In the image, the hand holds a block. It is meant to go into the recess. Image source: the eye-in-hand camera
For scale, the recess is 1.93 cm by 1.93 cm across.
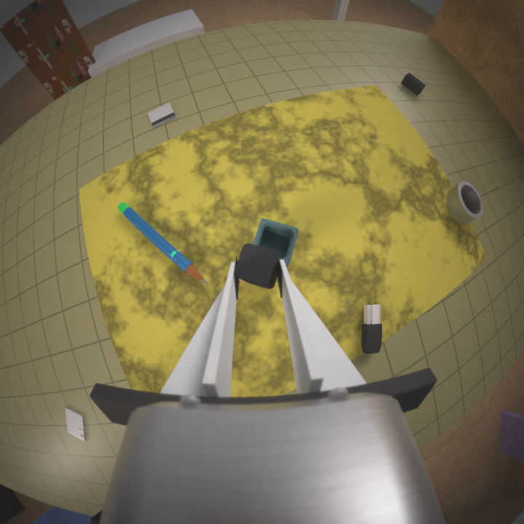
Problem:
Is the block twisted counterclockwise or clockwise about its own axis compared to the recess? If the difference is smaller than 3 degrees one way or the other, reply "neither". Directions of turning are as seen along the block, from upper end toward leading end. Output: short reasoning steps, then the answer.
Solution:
Across its leading end, its midline runs from (258, 286) to (267, 257)
Matched to the recess, that would run from (258, 286) to (267, 257)
So it's rolled about 0°
Answer: neither
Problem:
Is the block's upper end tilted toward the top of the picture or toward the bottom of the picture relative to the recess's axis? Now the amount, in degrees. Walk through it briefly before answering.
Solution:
Leading end at (263, 271)
20 mm back along its center line: (258, 266)
If it were straight, that would be at (263, 266)
The difference has a component of 0.0 px toward the bottom of the picture
At about 1.86 px/mm, that's 0.0 / 1.86 = 0.0 mm
Its upper end leans asin(0.0 / 20) = 0° that way
Answer: 0 degrees
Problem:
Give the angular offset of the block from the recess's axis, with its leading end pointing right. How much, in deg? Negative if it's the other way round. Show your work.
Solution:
Leading end at (263, 271)
20 mm back along its center line: (258, 266)
If it were straight, that would be at (263, 266)
The difference has a component of 5.6 px left
At about 1.89 px/mm, that's 5.6 / 1.89 = 3.0 mm
Its upper end leans asin(3.0 / 20) = 9° that way, so its leading end points right
Answer: +9
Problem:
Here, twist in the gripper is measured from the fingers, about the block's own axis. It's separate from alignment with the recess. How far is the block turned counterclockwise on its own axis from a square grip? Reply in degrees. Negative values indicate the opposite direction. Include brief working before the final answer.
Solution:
Across its leading end, its midline runs from (258, 286) to (267, 257)
Square in the fingers, that would run from (263, 286) to (262, 257)
So it's rolled about 20° clockwise
Answer: -20
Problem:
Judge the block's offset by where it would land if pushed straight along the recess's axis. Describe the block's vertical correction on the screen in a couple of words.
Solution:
Move it up
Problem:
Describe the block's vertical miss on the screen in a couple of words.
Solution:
Too far down
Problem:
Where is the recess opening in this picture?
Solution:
(274, 241)
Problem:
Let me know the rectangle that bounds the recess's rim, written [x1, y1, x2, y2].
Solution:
[256, 223, 293, 259]
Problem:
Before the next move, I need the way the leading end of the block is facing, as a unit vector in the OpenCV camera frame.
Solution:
[0.15, 0.20, 0.97]
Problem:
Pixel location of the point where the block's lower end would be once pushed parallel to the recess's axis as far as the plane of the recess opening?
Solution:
(262, 273)
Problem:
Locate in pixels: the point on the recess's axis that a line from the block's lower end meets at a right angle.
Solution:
(275, 238)
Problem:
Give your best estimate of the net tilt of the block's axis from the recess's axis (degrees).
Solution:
9 degrees
